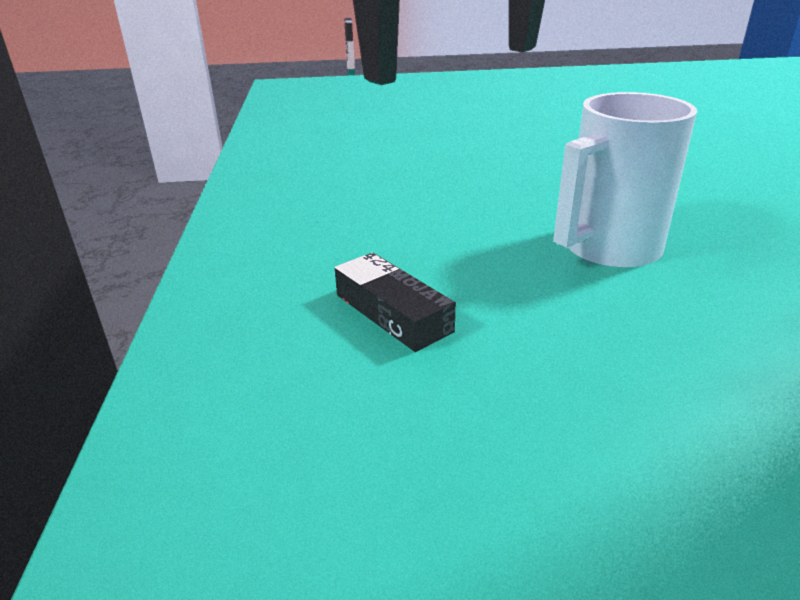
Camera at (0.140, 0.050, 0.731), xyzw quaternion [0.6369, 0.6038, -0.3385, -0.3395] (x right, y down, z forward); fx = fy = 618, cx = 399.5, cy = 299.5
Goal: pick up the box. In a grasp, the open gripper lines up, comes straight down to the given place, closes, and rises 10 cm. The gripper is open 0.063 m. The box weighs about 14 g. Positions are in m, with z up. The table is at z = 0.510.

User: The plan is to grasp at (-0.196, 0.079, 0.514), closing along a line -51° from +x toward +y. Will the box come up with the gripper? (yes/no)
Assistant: no
